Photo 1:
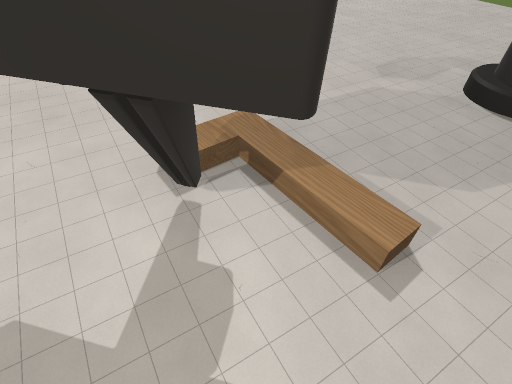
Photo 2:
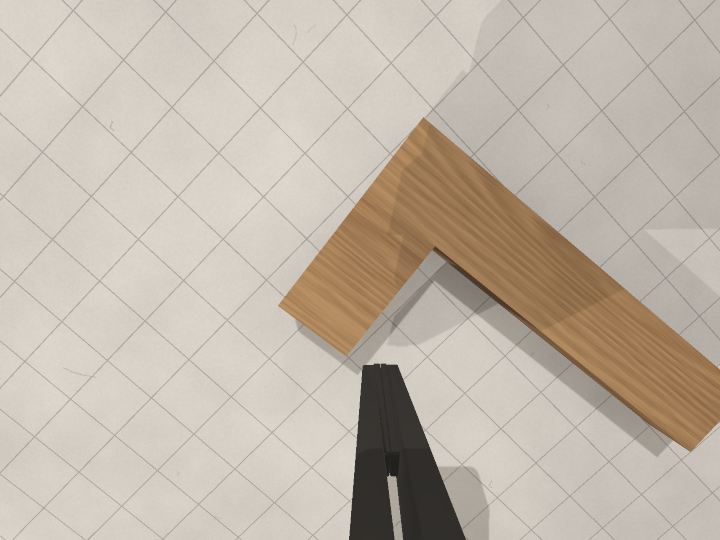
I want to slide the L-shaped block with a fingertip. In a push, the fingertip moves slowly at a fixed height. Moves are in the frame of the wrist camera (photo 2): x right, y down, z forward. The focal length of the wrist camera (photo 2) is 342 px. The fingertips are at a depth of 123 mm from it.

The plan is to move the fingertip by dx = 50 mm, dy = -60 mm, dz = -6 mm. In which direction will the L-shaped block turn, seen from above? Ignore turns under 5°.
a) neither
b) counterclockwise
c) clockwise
c

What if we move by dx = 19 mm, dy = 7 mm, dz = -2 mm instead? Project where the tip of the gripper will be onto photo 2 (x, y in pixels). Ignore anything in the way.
[434, 395]
